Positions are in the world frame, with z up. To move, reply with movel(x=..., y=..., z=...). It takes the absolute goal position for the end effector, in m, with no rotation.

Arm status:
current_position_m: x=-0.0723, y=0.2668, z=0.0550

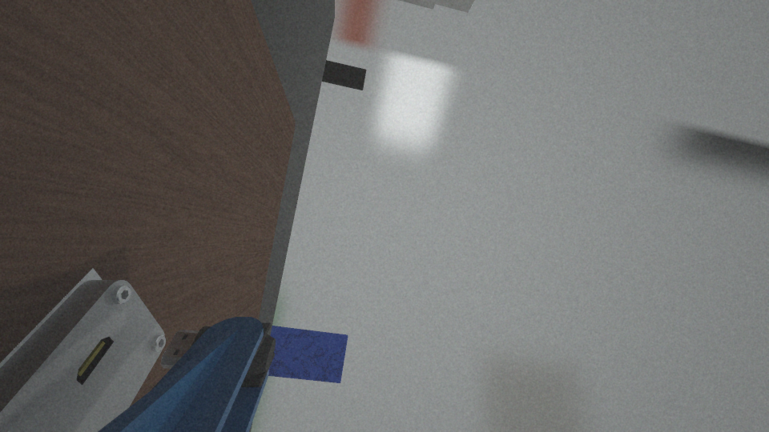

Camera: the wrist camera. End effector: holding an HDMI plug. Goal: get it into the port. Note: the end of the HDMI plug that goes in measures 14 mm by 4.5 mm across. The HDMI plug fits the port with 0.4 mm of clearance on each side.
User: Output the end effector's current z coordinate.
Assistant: 0.0550 m
